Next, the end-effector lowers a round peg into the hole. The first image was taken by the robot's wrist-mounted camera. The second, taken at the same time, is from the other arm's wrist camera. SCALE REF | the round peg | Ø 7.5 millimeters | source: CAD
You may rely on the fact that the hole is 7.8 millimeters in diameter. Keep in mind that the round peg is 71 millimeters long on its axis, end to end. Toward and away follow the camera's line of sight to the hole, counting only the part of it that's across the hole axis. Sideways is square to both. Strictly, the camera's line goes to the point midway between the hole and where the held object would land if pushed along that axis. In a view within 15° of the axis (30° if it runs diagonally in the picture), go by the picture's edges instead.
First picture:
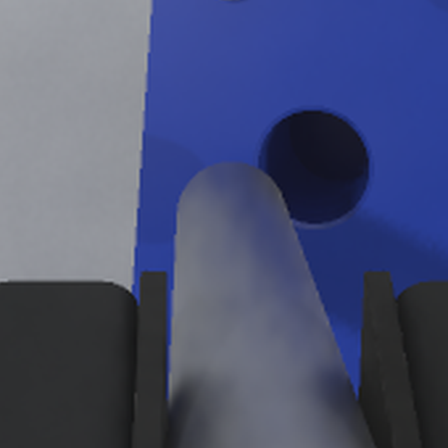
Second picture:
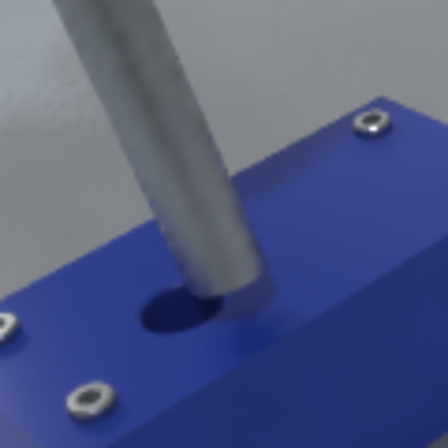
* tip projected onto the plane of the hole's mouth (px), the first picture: (239, 208)
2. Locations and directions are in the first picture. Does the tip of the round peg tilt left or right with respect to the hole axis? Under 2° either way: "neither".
left
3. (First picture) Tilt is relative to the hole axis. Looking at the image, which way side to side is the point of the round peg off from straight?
Left
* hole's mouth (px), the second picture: (181, 306)
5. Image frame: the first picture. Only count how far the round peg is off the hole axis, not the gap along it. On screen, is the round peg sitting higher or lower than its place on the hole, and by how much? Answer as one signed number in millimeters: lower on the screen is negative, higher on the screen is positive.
-2.9 mm
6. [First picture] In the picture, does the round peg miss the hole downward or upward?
It misses downward in the picture.
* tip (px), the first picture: (231, 217)
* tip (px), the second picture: (228, 274)
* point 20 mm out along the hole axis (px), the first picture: (280, 214)
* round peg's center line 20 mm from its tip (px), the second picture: (137, 75)
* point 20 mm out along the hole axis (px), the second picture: (110, 121)
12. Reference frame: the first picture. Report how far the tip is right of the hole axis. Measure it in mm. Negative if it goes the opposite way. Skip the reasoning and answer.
-5.2
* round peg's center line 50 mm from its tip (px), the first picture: (266, 440)
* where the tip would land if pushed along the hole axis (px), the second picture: (239, 307)
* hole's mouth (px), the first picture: (313, 167)
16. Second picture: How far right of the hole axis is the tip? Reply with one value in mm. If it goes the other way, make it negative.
+4.9
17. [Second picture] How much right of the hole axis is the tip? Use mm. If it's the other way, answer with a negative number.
+4.9
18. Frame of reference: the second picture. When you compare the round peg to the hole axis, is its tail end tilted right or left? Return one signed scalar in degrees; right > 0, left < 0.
-4
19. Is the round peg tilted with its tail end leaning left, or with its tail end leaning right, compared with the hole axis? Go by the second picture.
left
